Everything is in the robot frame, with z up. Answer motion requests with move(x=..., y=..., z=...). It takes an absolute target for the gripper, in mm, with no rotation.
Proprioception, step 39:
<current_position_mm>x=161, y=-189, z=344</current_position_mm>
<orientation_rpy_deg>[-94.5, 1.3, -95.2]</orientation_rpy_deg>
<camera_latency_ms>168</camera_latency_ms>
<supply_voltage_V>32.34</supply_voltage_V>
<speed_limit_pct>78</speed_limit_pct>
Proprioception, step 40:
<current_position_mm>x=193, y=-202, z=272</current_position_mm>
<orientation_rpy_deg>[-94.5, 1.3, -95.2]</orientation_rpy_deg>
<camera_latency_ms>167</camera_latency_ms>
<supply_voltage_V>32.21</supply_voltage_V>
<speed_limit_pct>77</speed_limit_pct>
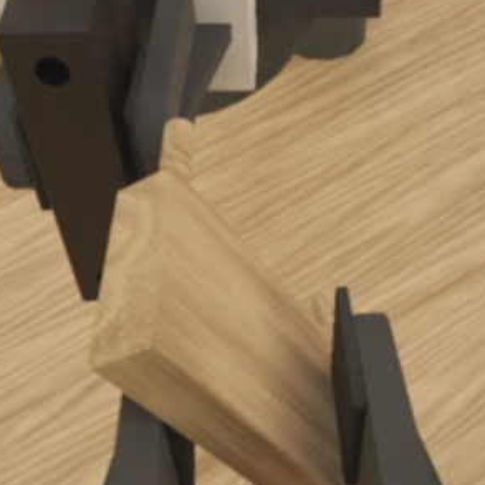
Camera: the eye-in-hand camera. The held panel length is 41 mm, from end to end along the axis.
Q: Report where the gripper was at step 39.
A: x=161, y=-189, z=344
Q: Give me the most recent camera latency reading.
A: 167 ms
